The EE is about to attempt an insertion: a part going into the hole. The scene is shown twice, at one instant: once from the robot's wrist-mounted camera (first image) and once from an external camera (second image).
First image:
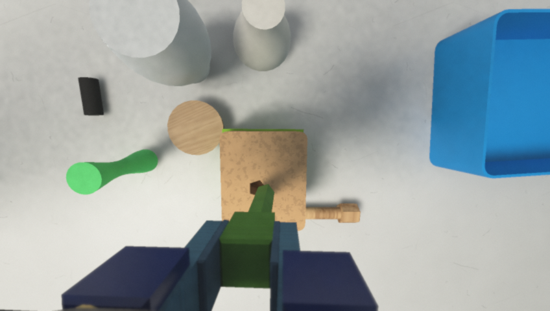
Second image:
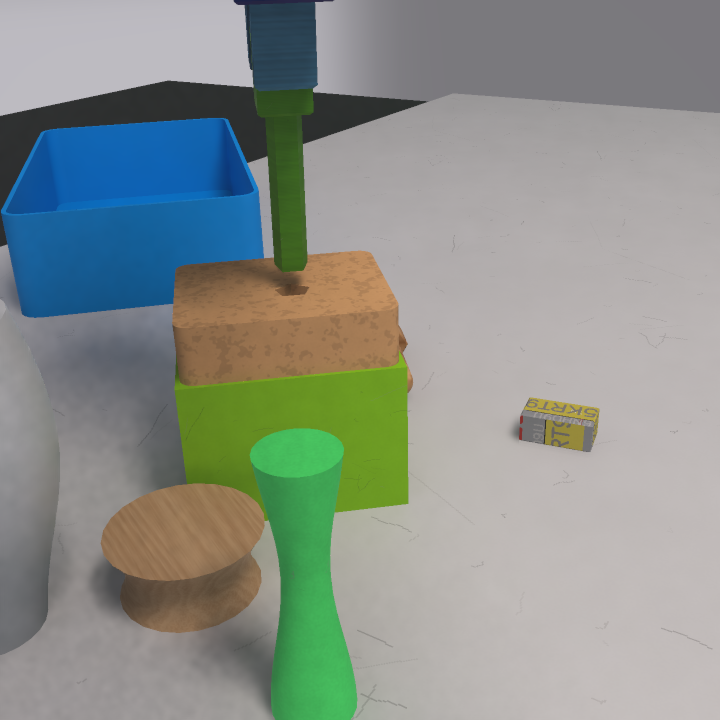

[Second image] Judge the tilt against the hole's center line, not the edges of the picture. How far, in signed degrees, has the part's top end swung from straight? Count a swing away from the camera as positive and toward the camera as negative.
-6°
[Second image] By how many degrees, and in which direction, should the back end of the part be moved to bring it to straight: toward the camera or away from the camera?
6°, away from the camera
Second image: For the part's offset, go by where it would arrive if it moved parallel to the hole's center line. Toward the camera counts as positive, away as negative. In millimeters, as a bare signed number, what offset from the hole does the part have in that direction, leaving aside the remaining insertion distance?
-6
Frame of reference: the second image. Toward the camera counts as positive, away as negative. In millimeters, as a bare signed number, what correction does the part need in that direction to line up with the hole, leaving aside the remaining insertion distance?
6
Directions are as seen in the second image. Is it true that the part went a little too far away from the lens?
Yes
